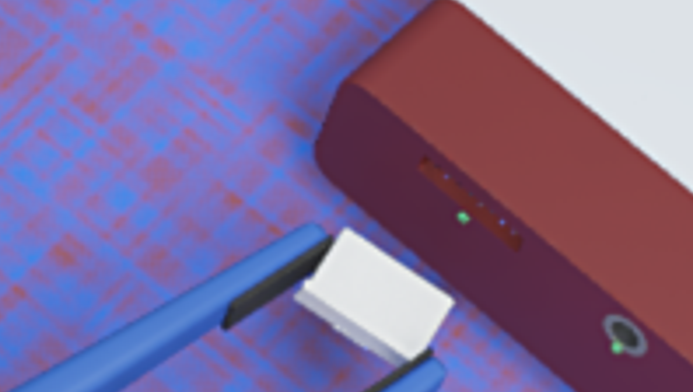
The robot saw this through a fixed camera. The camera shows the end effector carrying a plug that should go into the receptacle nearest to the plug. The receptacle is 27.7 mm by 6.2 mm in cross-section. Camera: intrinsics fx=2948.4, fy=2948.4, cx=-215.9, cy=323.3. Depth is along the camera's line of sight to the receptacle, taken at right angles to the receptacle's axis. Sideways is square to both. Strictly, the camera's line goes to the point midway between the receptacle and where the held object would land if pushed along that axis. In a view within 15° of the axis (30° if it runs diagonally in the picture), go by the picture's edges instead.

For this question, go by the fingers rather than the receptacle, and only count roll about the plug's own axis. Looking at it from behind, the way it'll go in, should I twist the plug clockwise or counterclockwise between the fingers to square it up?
counterclockwise
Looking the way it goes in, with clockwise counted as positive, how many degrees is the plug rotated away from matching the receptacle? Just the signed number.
+8
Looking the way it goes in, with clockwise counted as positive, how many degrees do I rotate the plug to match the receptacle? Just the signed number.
-8
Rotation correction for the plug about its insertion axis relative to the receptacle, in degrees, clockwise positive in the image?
-8
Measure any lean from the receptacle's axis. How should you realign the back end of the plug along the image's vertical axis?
Tilt it up
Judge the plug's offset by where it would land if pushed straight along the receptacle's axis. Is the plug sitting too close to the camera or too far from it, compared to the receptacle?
Too far
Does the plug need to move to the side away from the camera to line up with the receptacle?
No
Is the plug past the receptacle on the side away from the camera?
Yes
